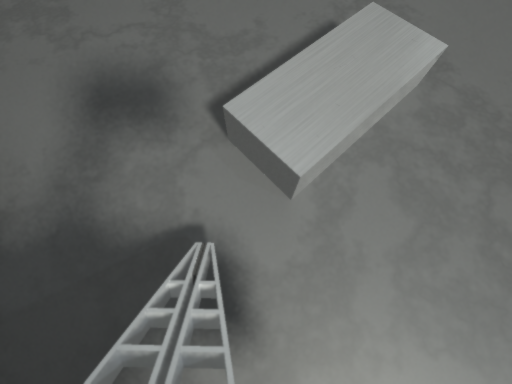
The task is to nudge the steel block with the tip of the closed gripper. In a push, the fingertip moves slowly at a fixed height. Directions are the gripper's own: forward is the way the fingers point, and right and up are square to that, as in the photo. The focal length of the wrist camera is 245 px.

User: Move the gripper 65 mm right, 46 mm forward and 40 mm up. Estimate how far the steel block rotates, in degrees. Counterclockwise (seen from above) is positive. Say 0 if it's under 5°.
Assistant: 10
